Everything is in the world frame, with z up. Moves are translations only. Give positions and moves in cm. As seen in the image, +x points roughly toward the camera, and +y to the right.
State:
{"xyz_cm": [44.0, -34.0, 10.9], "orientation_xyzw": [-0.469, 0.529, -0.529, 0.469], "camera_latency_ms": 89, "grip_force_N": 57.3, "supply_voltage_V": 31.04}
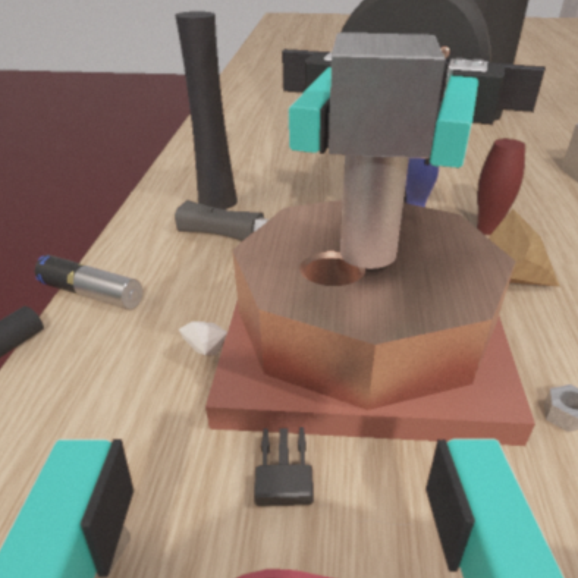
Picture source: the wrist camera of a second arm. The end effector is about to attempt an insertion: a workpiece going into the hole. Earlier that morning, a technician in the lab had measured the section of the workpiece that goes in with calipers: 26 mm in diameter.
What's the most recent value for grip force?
57.3 N

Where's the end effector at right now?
[44.0, -34.0, 10.9]
